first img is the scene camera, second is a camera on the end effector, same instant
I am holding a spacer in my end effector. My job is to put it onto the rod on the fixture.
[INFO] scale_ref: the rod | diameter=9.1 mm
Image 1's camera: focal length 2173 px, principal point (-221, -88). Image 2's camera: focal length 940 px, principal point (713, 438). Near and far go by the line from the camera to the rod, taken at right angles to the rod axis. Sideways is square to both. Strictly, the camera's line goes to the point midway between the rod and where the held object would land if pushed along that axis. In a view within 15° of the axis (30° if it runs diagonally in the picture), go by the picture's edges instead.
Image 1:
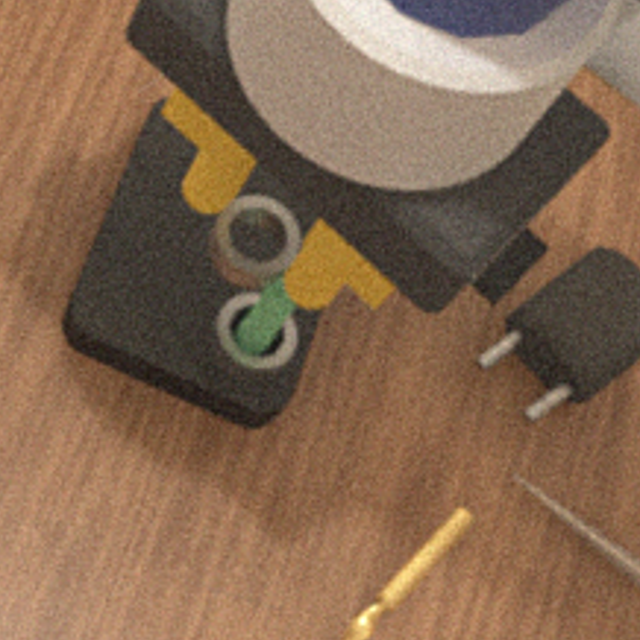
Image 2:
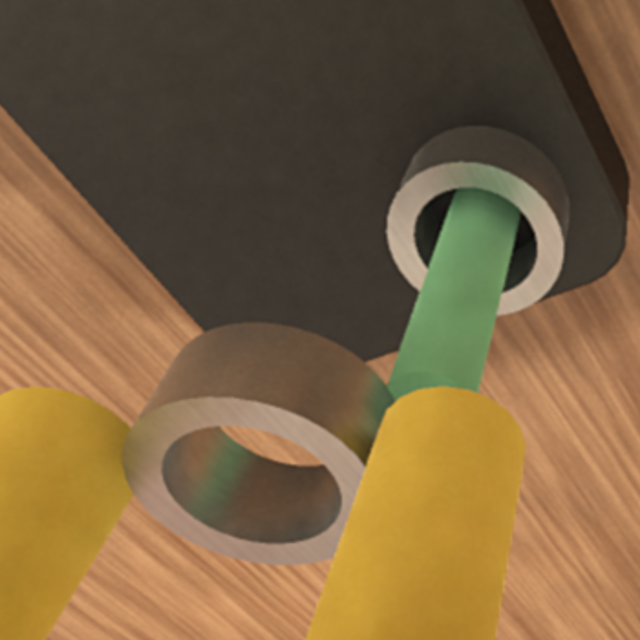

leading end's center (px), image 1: (249, 249)
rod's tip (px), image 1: (288, 286)
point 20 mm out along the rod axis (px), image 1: (307, 258)
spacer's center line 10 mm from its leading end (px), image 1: (257, 236)
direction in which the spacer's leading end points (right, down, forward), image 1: [-0.04, 0.51, 0.86]
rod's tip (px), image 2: (428, 406)
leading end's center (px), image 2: (288, 410)
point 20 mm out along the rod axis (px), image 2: (385, 551)
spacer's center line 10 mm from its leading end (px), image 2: (257, 479)
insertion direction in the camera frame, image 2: [-0.04, -0.66, 0.75]
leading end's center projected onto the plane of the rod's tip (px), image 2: (290, 407)
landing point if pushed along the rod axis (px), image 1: (248, 250)

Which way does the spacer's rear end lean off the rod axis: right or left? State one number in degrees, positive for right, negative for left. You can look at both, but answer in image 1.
-1

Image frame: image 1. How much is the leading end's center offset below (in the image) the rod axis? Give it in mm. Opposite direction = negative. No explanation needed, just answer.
-10

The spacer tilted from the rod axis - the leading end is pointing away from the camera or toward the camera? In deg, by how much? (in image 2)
2° toward
